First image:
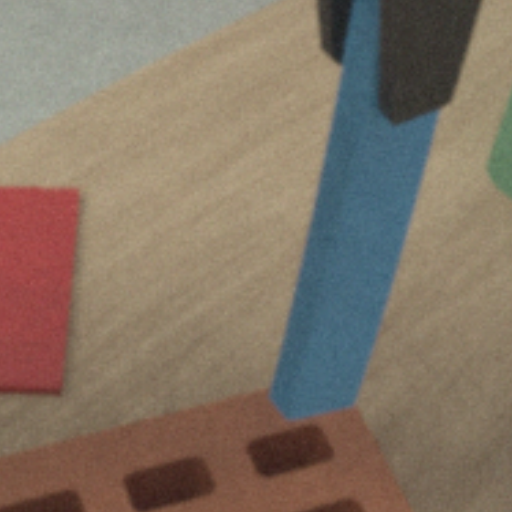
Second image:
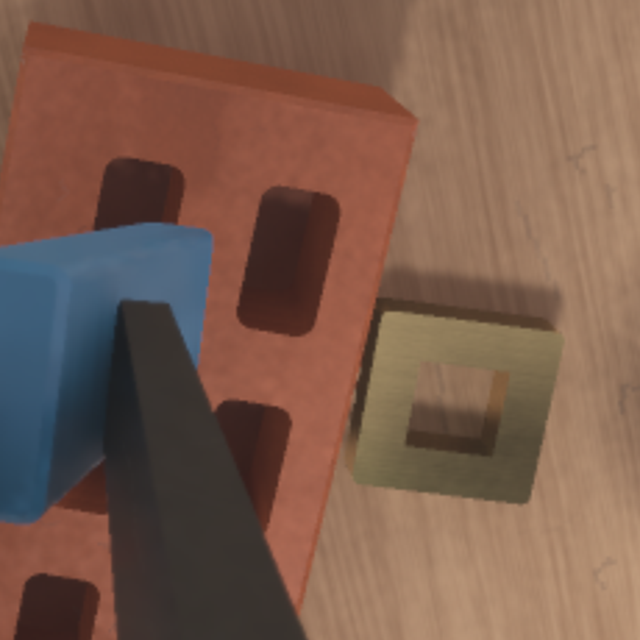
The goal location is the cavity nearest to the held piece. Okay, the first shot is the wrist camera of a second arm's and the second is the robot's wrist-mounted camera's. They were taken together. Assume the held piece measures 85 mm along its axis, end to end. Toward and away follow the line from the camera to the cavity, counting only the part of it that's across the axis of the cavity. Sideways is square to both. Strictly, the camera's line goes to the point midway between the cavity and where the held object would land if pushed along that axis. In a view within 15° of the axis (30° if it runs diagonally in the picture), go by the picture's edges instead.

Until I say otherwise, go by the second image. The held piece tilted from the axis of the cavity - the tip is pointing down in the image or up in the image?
down

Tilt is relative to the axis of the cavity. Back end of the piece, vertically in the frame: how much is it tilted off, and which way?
11°, up

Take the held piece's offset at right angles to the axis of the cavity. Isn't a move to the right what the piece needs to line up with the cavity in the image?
No

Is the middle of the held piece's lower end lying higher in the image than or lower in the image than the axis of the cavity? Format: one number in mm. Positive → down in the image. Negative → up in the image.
+2.2

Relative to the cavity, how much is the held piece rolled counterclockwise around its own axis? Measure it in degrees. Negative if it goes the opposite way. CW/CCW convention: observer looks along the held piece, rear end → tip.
+5

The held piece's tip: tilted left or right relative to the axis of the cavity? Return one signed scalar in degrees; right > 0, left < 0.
+11

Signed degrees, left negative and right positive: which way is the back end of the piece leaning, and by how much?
-11°
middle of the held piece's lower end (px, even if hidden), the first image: (311, 402)
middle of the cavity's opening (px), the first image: (290, 450)
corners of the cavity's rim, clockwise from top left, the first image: (242, 442), (318, 421), (337, 458), (260, 480)
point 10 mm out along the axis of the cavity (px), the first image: (298, 424)
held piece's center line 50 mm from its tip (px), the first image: (373, 171)
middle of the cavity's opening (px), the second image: (133, 233)
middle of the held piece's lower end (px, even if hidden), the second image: (169, 299)
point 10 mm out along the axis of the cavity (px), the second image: (136, 252)
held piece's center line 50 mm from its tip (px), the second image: (90, 340)
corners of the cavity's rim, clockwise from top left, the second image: (107, 153), (188, 168), (159, 312), (79, 298)
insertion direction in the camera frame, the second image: [0.00, -0.27, 0.96]
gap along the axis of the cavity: 23.3 mm
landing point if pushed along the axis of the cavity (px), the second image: (160, 251)
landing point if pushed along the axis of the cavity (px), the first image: (290, 466)
